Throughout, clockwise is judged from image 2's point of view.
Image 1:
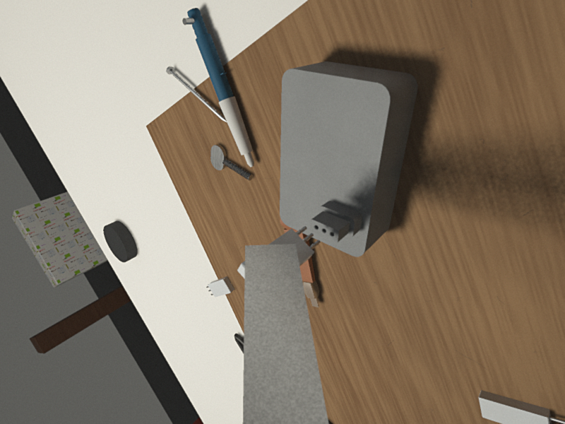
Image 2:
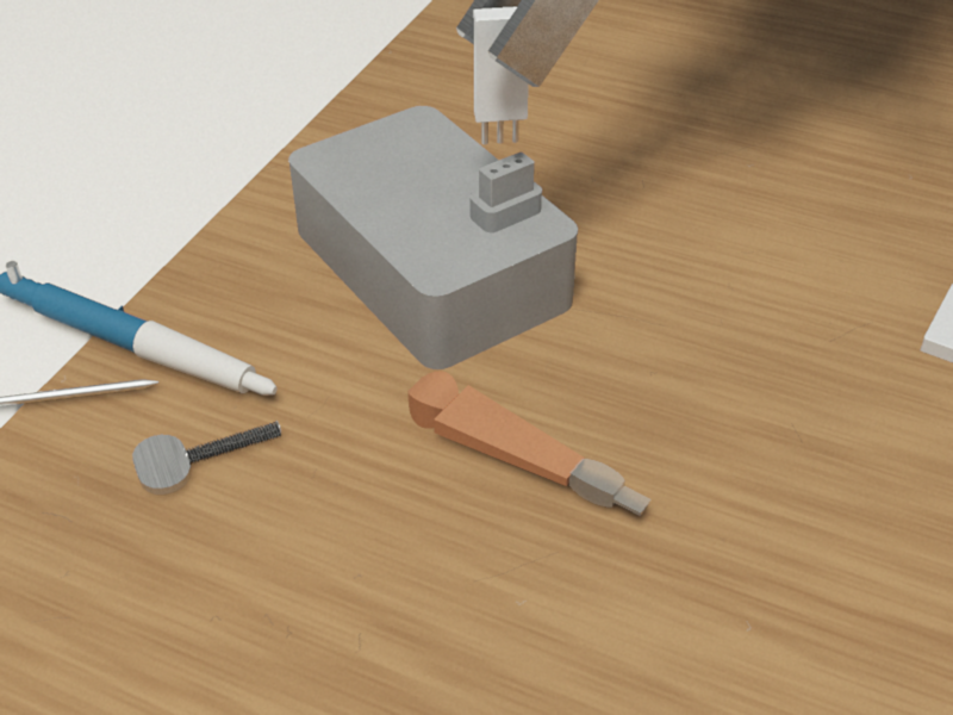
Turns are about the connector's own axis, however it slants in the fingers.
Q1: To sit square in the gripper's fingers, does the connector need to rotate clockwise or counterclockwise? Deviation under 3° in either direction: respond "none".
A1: counterclockwise
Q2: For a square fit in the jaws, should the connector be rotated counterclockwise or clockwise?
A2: counterclockwise
